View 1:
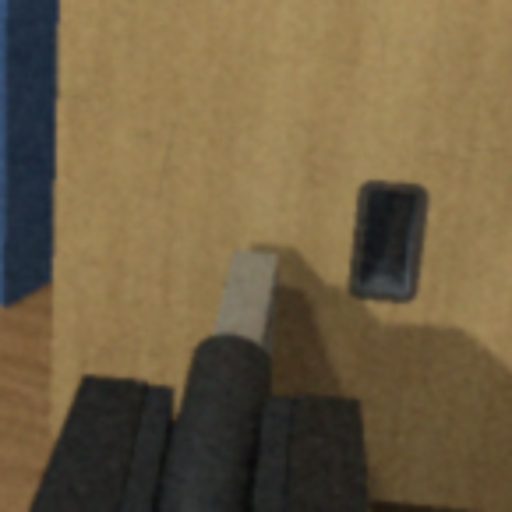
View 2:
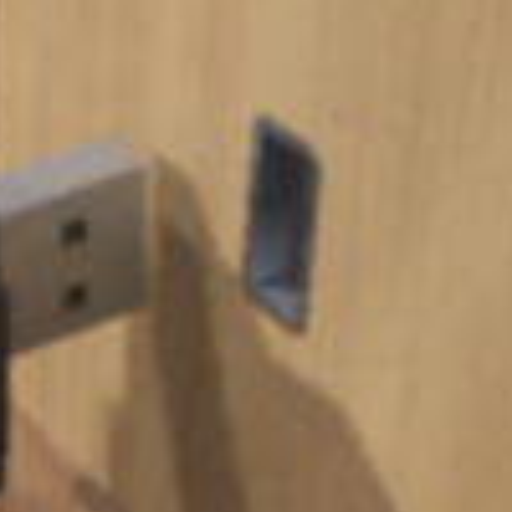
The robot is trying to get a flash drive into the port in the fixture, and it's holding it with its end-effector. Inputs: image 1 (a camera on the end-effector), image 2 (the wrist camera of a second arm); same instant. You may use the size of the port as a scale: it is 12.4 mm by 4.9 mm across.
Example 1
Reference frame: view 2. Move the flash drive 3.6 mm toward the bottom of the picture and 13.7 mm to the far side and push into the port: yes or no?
No. That move goes the wrong way. Swing the flash drive's tail end 5 deg to the near side, pivoting on its tip. Shift the flash drive 3.6 mm toward the bottom of the picture and 13.7 mm to the near side. Then guide it straight in.

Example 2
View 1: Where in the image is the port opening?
(388, 242)

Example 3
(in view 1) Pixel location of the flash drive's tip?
(253, 296)

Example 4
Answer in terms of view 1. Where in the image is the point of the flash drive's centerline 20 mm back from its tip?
(212, 493)

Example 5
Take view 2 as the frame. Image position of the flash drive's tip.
(131, 221)

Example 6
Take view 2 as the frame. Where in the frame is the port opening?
(280, 226)

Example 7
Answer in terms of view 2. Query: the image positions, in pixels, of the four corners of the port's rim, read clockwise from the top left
(263, 125), (312, 161), (296, 324), (250, 287)

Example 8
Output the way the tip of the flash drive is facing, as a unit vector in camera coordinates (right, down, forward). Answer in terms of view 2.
[0.90, -0.32, 0.30]

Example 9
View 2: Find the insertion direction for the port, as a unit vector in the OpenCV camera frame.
[0.87, -0.30, 0.38]

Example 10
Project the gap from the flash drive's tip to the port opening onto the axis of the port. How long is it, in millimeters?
2.3 mm

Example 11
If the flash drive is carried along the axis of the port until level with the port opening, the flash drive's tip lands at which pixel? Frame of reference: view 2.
(158, 211)

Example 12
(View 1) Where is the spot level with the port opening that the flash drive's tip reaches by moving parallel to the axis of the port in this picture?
(255, 279)

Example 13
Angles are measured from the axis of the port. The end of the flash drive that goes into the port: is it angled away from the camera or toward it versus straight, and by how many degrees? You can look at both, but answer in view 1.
Toward the camera, 3°
